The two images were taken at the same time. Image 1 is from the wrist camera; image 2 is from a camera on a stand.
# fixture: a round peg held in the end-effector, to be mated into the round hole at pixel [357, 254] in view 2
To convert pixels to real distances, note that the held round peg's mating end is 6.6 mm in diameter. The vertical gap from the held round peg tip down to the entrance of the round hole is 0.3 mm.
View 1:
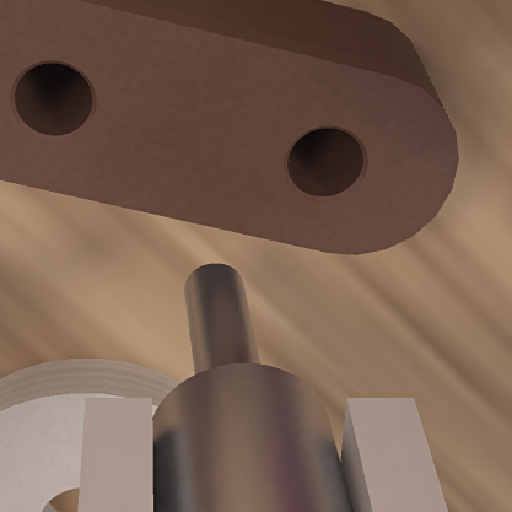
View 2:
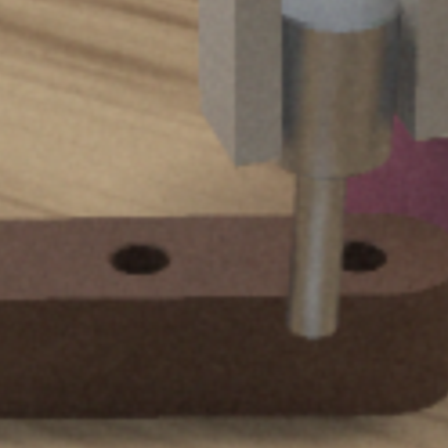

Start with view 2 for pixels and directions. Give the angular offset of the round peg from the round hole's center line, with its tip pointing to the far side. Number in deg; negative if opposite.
-1
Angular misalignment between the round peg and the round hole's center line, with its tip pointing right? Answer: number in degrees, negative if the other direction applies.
-2
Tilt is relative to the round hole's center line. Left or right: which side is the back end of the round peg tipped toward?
Right
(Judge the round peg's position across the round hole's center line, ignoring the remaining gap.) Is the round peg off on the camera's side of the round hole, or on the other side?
the camera's side
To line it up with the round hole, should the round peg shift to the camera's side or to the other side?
the other side
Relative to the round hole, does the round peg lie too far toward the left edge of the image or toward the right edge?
It lies too far toward the left edge.
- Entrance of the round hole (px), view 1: [325, 164]
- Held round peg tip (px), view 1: [214, 289]
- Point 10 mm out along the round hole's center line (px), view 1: [337, 209]
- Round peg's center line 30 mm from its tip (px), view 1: [242, 460]
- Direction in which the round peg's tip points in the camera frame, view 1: [-0.04, -0.54, 0.84]
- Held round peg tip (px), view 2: [311, 323]
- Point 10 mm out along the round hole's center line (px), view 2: [358, 190]
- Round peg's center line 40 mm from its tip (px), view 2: [329, 50]
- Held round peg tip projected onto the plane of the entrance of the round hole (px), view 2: [311, 325]
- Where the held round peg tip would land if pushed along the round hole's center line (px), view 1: [214, 287]
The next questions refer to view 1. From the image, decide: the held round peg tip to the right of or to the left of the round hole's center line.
Left
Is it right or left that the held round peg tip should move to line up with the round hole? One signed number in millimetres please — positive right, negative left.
14
